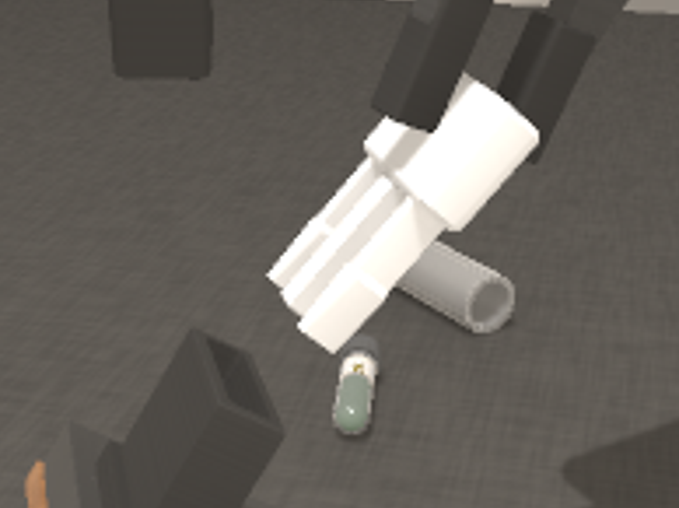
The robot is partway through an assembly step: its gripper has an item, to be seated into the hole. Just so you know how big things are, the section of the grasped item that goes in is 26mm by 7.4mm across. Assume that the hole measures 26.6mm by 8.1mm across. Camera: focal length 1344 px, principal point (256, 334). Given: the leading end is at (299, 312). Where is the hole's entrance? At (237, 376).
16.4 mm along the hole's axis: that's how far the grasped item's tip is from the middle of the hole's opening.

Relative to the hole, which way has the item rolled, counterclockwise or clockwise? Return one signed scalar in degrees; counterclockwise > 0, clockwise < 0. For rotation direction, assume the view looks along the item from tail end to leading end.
2
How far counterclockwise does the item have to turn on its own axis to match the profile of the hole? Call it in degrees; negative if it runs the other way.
-2
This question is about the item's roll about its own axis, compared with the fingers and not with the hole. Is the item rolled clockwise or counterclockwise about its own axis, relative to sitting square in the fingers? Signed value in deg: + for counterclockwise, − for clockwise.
-15
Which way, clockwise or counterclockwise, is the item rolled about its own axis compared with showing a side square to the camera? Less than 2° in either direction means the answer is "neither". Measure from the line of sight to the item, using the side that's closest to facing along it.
Counterclockwise
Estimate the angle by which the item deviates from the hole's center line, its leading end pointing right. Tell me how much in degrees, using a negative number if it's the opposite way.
-9
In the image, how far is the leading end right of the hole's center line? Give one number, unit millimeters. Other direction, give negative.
3.4
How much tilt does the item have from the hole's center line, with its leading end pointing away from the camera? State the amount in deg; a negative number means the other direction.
-4
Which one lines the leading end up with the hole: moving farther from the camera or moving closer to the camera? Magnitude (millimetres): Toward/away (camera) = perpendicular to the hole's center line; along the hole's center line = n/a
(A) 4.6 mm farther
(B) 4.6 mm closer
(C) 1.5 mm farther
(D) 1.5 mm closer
A
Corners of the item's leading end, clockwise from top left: (267, 273), (298, 296), (334, 354), (301, 330)
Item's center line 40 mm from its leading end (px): (461, 125)
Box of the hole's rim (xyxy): [205, 335, 272, 420]
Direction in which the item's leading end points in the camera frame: [-0.64, 0.74, 0.19]
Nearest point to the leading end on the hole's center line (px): (285, 296)
